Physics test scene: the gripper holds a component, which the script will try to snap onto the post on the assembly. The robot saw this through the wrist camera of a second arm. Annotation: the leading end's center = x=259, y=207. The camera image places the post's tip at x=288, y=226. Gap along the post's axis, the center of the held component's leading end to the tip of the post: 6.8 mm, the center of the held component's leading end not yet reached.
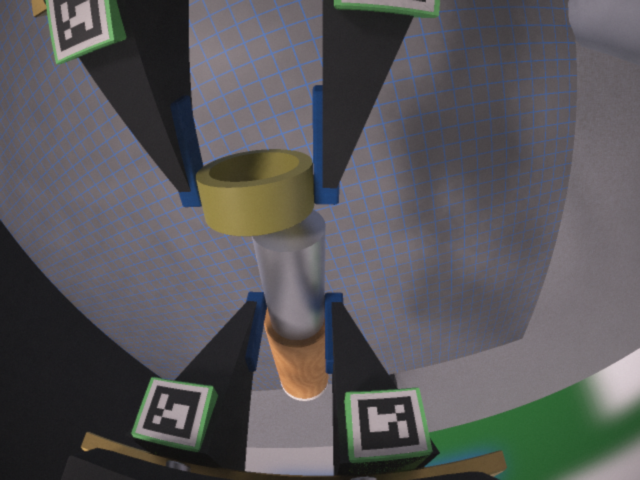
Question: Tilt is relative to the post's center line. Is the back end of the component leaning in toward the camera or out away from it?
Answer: away

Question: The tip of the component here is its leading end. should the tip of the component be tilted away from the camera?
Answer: yes
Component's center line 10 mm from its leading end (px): x=254, y=174
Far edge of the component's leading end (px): x=258, y=187
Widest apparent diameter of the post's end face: 74 px
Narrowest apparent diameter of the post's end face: 47 px
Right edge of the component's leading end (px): x=313, y=201
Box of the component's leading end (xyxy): [205, 186, 314, 236]
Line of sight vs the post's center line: 51.4°
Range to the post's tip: 8.9 cm
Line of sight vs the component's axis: 64.7°
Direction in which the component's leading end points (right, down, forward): [0.03, 0.84, 0.55]
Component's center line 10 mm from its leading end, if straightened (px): x=254, y=177
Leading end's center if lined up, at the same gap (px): x=286, y=207
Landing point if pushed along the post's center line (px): x=262, y=226
